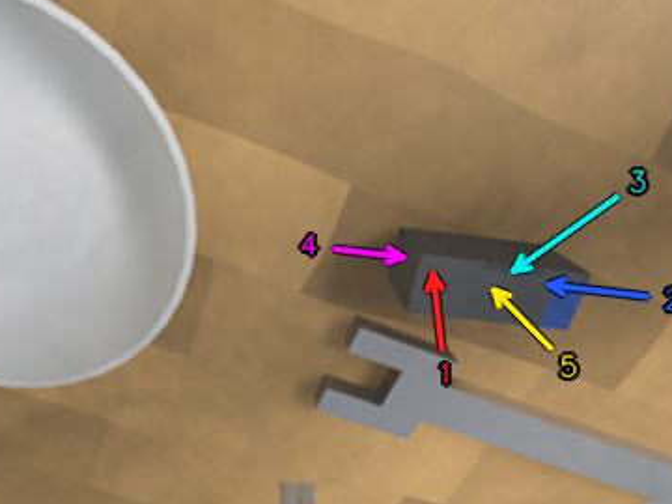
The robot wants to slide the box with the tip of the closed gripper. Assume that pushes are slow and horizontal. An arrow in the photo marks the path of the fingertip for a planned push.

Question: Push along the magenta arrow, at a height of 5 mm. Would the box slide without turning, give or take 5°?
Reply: Yes
